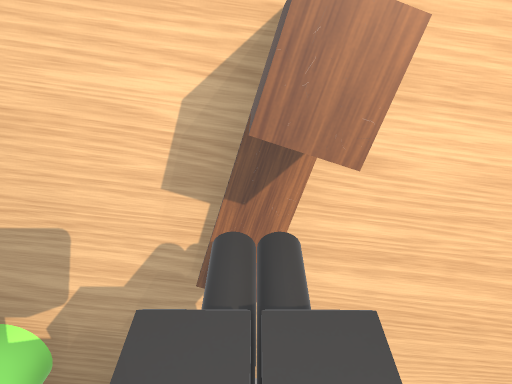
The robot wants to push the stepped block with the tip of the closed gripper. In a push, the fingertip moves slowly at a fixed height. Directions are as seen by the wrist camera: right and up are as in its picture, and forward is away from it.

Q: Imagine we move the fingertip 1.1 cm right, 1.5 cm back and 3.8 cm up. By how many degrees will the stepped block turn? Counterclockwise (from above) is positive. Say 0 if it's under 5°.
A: 0

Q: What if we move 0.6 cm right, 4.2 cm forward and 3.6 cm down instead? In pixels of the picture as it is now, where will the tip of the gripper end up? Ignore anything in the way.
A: (269, 321)

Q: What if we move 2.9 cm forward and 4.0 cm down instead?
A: (256, 343)

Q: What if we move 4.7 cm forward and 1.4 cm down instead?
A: (256, 268)

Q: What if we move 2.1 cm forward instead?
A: (256, 247)

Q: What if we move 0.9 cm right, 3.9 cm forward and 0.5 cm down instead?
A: (276, 252)

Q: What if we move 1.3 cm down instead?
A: (256, 301)
